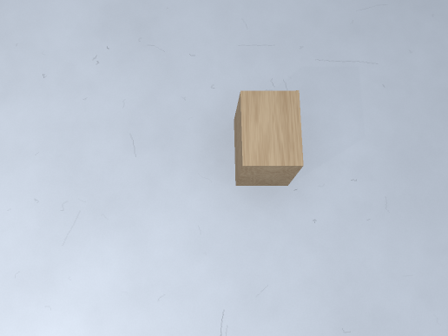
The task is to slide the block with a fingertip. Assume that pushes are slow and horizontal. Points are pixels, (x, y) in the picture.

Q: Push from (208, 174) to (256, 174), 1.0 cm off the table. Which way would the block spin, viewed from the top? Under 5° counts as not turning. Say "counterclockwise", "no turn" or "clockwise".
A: counterclockwise

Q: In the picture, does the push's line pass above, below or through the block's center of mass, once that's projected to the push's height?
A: Below it

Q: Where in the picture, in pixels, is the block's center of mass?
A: (265, 140)
